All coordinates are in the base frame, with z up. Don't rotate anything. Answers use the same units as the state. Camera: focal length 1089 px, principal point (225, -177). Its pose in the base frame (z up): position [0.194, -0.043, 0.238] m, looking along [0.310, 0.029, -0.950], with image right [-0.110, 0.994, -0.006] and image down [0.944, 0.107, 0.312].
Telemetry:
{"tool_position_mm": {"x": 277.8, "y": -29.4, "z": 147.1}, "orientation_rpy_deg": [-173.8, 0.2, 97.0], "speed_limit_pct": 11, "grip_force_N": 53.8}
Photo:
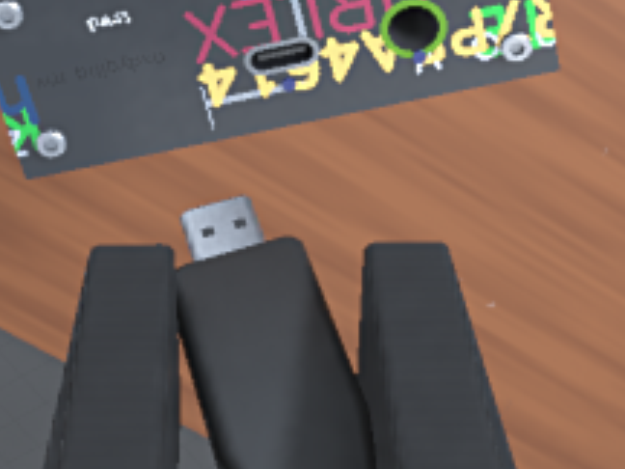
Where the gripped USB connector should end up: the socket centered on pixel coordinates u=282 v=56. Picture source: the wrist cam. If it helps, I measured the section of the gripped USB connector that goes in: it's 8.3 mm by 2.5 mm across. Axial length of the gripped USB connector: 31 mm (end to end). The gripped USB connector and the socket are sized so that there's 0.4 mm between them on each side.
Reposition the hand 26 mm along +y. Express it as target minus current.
{"x": 0.0, "y": 26.0, "z": 0.0}
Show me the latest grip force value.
53.8 N
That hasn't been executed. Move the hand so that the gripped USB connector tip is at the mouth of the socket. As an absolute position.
{"x": 275.5, "y": -20.8, "z": 116.4}
